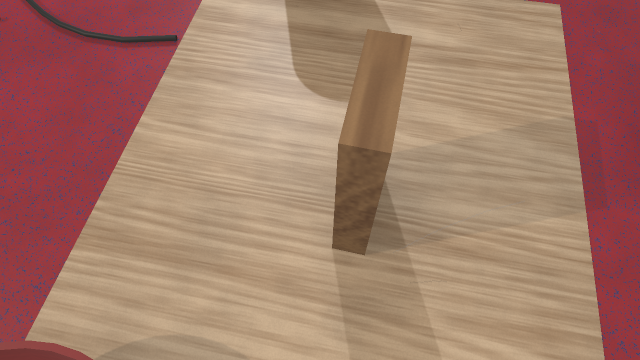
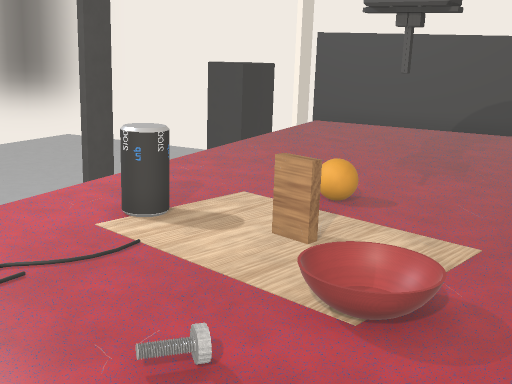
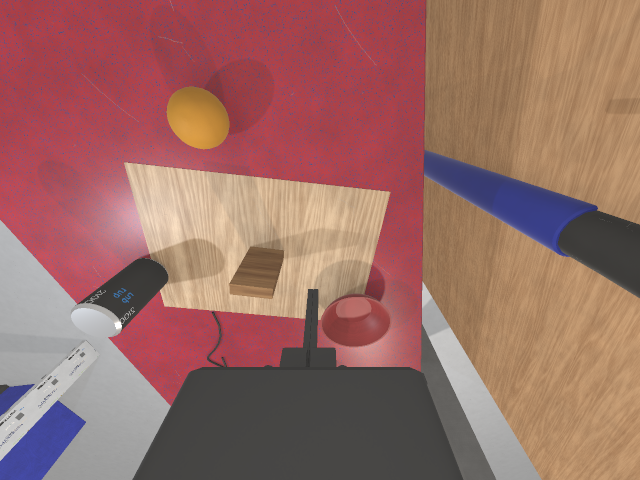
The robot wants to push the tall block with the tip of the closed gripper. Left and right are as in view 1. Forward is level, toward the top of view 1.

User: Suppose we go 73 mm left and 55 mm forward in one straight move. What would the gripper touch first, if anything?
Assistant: Nothing
